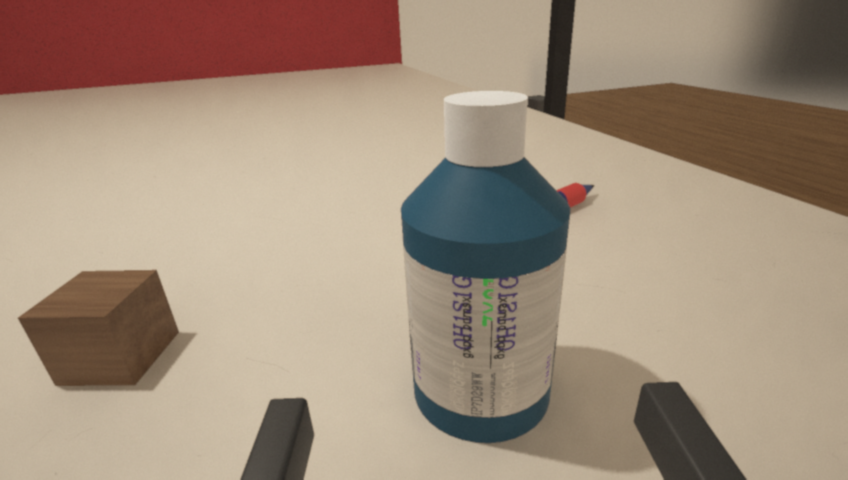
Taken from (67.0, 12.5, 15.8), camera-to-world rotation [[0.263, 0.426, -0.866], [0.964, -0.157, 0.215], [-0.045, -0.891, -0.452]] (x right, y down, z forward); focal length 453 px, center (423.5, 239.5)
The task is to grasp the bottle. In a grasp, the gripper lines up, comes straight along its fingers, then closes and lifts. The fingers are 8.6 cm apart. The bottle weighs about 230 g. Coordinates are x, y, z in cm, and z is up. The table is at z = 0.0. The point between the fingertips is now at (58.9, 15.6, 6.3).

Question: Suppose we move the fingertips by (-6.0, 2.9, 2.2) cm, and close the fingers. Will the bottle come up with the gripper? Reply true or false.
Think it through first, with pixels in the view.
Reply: Open fingertips: (373, 232) and (605, 221)
Their height above the table: 8.6 cm
Way in: clear.
The fingers overlap it by 2.5 cm from their tips.
Width at the pads: 6.0 cm
Once gripped, the pads press on it about 15° from head-on.
Weight: about 230 g
Center of mass: (482, 289)
The pads can hold that.
Answer: true

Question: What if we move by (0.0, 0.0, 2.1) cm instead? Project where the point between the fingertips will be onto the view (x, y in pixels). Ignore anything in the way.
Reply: (473, 349)

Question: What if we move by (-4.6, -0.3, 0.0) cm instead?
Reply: (420, 314)

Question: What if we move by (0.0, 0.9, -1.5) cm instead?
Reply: (502, 440)

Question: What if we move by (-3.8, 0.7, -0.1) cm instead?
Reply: (452, 324)
